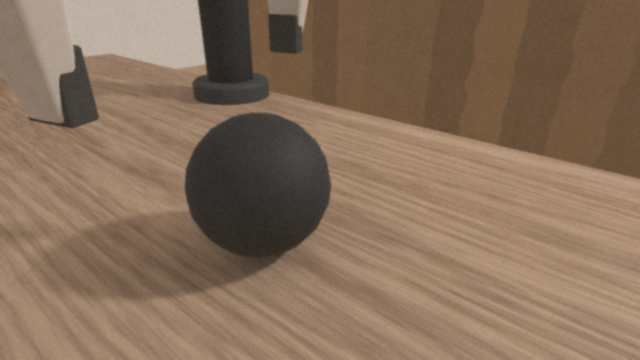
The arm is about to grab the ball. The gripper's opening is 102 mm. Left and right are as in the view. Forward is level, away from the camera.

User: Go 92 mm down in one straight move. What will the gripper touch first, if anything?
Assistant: The ball
